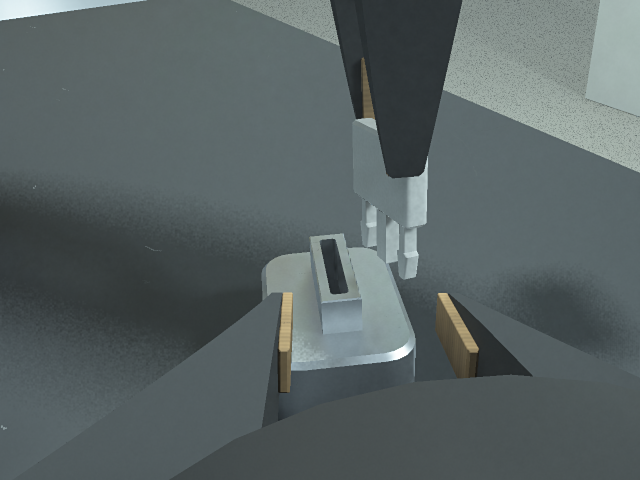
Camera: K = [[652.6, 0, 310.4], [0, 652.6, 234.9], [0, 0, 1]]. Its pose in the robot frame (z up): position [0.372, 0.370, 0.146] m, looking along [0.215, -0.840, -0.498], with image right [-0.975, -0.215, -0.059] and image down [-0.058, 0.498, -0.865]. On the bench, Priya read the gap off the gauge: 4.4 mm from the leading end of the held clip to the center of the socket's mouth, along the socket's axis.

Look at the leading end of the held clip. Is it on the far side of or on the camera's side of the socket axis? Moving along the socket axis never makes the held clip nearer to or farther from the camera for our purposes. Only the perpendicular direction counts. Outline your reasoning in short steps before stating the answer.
Leading end at (387, 259), socket at (333, 264)
Gap along the axis ≈ 4.4 mm
Pushed straight in, it lands at (387, 271)
Its miss has a component of 8.0 px towards the camera
Scale that way ≈ 1.75 px/mm
Offset = 8.0 / 1.75 = 4.6 mm
So: camera's side

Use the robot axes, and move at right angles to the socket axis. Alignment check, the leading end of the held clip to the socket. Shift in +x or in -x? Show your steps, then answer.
Move right ≈ -16.9 mm, along [-0.99, -0.16, 0.00]
Move away from the camera ≈ 4.6 mm, along [0.16, -0.99, 0.00]
x: -16.9 × -0.99 + 4.6 × 0.16 = 17.5 mm
So: +x

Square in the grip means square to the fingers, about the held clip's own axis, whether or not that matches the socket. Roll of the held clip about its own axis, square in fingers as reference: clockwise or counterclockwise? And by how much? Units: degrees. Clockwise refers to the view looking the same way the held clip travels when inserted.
16° counterclockwise

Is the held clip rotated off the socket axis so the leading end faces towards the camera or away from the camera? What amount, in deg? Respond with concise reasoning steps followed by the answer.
Leading end at (387, 259)
20 mm back along its center line: (387, 197)
If it were straight, that would be at (387, 200)
The difference has a component of 3.8 px away from the camera
At about 1.57 px/mm, that's 3.8 / 1.57 = 2.4 mm
Its tail end leans asin(2.4 / 20) = 7° that way, so its leading end points towards the camera
So: 7° towards

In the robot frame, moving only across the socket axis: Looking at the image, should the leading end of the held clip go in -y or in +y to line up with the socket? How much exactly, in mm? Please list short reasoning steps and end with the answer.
Move right ≈ -16.9 mm, along [-0.99, -0.16, 0.00]
Move away from the camera ≈ 4.6 mm, along [0.16, -0.99, 0.00]
y: -16.9 × -0.16 + 4.6 × -0.99 = -1.8 mm
So: 1.8 mm -y

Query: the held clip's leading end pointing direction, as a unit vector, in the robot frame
[-0.02, 0.12, -0.99]

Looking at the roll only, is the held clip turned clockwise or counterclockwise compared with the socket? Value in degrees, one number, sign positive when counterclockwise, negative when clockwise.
16

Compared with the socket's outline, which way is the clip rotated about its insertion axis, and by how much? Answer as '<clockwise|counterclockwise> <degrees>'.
counterclockwise 16

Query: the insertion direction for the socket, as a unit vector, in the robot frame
[0.00, 0.00, -1.00]
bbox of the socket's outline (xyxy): [319, 238, 349, 294]
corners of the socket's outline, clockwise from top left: (319, 239), (335, 238), (349, 292), (330, 294)
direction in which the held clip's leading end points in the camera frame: [0.05, 0.92, 0.39]
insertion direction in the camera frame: [0.06, 0.87, 0.50]
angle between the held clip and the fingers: 3°
